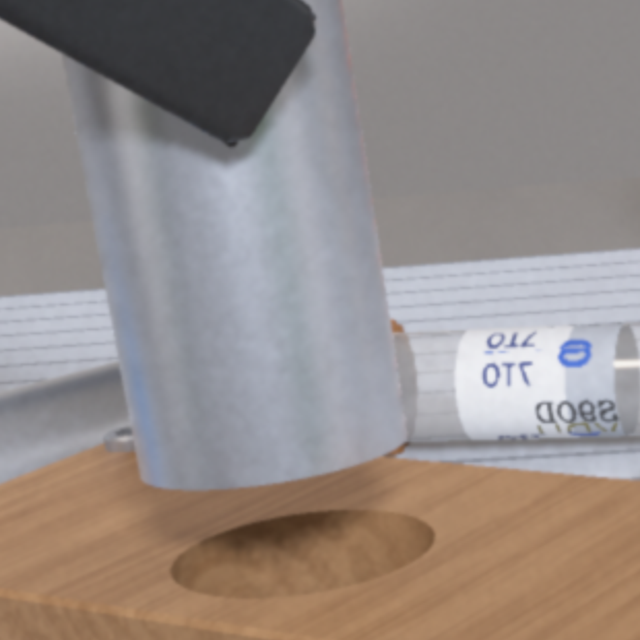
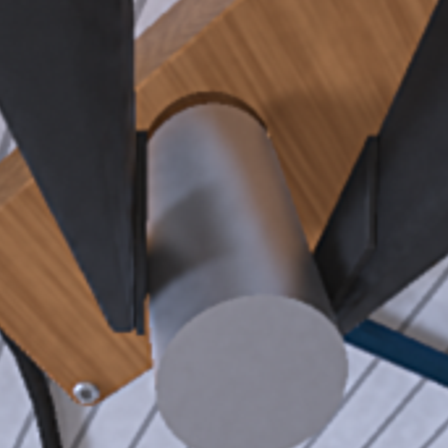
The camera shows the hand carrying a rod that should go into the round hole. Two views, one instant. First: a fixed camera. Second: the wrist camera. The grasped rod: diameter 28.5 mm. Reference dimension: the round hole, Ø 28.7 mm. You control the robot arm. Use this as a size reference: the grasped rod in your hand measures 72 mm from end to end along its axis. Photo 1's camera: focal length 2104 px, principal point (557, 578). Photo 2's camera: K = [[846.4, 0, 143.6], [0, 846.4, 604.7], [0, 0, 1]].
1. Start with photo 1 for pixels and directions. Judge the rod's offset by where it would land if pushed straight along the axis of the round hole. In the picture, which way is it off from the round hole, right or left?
left

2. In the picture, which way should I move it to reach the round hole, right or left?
right

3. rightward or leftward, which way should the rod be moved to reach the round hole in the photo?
rightward

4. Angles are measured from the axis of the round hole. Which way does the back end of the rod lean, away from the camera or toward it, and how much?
Away from the camera, 3 degrees.

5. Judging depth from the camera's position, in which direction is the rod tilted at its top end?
Away from the camera's position
